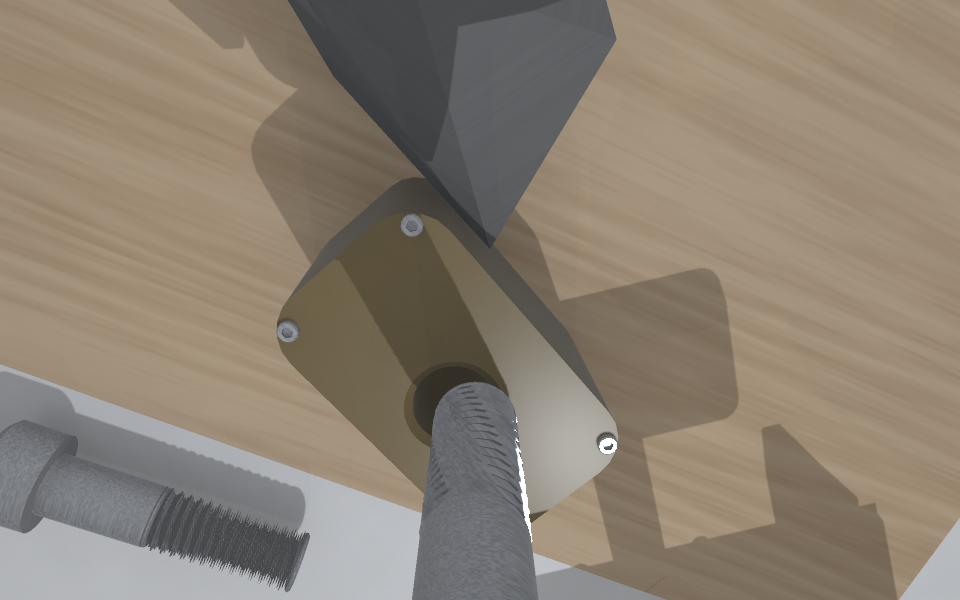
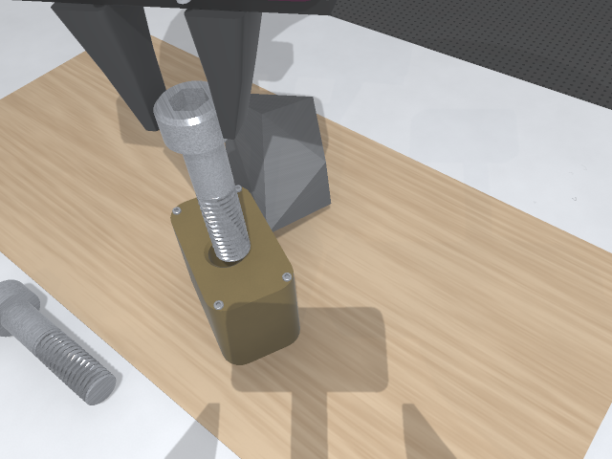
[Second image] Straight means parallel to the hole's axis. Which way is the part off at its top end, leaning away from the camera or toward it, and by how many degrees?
Away from the camera, 2°
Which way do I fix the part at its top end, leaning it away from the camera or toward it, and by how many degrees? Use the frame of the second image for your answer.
Toward the camera, 2°
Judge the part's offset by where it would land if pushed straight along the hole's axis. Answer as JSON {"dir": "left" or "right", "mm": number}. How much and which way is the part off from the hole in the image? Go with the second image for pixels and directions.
{"dir": "right", "mm": 3.8}
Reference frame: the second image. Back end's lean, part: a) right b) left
b
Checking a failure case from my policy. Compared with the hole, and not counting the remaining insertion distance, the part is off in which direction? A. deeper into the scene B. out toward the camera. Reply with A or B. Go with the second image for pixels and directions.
B
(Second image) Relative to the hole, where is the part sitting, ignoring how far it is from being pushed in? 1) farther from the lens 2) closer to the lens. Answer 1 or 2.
2
